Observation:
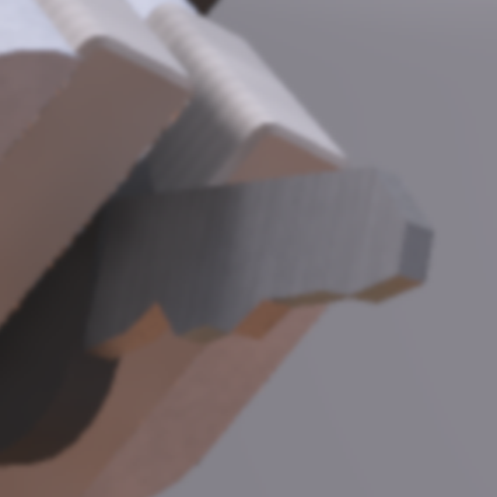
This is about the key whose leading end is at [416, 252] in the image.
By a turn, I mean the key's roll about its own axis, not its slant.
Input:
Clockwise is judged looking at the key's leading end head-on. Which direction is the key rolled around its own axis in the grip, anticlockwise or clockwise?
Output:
anticlockwise
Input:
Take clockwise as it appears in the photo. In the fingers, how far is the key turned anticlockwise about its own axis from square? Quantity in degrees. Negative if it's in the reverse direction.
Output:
5.8
